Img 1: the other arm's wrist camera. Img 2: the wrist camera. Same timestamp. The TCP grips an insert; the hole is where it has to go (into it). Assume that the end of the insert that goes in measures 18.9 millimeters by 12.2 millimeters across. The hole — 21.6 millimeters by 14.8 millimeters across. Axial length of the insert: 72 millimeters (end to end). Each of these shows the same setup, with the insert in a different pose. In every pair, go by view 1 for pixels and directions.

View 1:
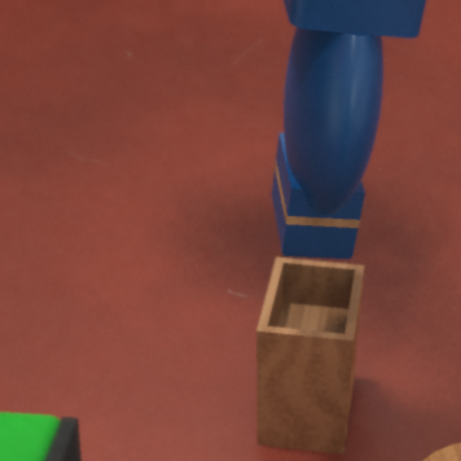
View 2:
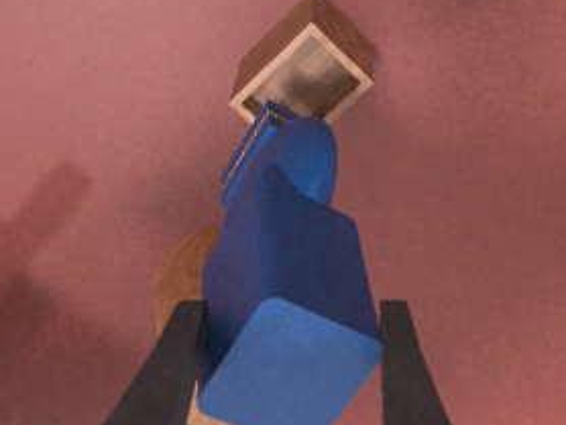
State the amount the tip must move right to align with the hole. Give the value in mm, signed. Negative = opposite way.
1

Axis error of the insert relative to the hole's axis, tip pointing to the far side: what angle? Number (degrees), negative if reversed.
-0.8

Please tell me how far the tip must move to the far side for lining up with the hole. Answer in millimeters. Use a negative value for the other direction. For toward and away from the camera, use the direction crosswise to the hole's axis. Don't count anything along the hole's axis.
7

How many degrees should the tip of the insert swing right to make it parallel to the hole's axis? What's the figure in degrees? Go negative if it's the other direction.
5.9

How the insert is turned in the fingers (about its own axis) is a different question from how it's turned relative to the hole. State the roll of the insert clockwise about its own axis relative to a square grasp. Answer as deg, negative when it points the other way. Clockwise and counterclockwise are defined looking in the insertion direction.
31.8

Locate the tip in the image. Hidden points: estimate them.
(310, 229)

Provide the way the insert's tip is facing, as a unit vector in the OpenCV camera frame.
[-0.13, 0.70, 0.70]

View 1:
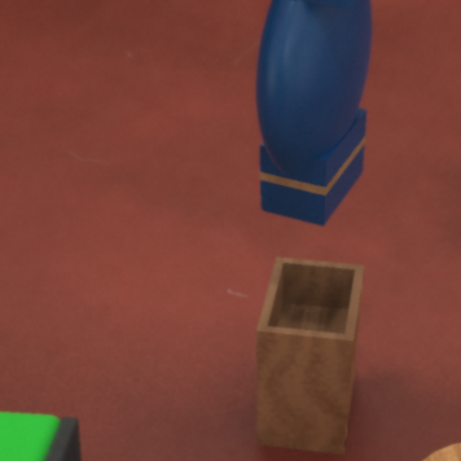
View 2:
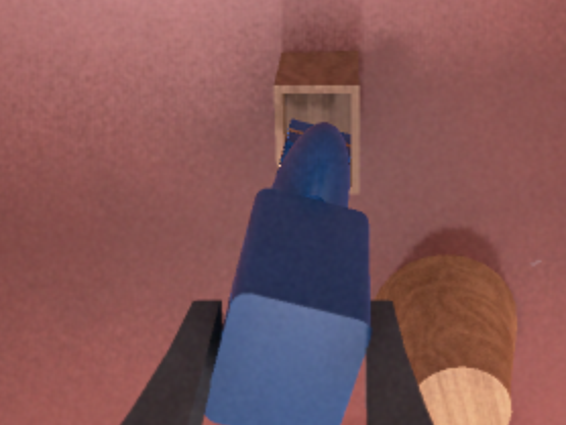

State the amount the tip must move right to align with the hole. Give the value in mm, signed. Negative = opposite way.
1

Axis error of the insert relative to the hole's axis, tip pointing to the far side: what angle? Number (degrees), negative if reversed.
2.1

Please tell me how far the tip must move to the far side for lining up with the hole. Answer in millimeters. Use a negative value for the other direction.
-2

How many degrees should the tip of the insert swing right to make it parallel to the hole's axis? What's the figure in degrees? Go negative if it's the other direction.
-0.8

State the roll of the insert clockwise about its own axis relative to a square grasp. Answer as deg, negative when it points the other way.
15.9

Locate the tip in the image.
(313, 193)

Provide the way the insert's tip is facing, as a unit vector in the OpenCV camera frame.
[-0.01, 0.67, 0.74]
